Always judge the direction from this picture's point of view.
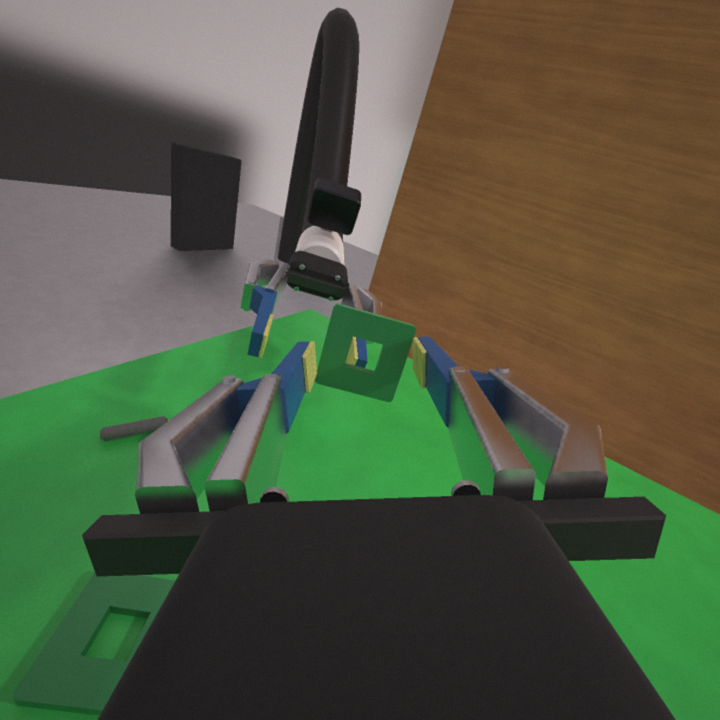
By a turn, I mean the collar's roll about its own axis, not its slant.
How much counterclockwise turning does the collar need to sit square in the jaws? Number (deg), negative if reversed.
18
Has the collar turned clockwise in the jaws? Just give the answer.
Yes
